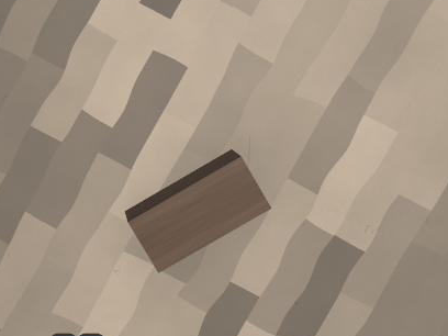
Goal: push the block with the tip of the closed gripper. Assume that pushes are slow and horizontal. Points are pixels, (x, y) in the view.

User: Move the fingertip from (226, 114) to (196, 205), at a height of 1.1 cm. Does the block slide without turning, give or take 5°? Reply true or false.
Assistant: false
